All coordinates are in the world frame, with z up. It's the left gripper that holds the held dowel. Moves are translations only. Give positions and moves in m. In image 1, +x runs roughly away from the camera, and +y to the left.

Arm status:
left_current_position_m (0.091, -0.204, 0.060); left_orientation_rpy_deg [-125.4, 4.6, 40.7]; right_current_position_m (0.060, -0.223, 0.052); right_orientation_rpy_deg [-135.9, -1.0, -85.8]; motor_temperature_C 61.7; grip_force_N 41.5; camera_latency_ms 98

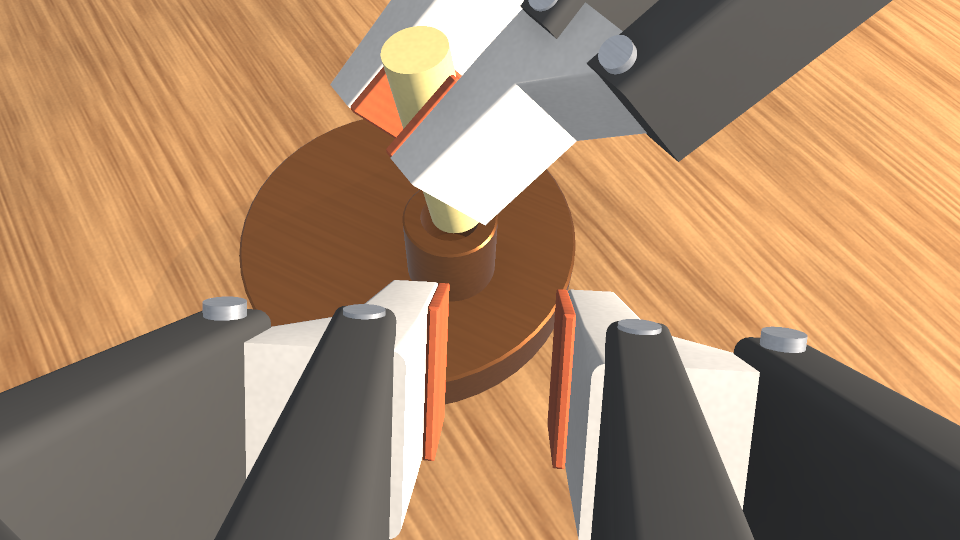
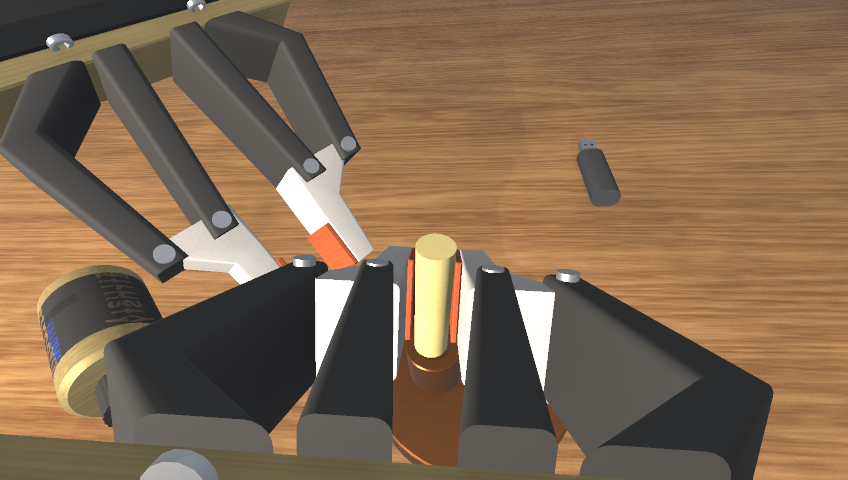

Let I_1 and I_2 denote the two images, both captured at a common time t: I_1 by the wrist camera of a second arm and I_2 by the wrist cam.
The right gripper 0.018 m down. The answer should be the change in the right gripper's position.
(0.000, 0.000, -0.018)

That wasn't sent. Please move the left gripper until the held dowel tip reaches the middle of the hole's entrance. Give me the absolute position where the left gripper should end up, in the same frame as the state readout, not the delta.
(0.091, -0.203, 0.058)

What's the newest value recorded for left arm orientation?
[-125.4, 4.6, 40.7]
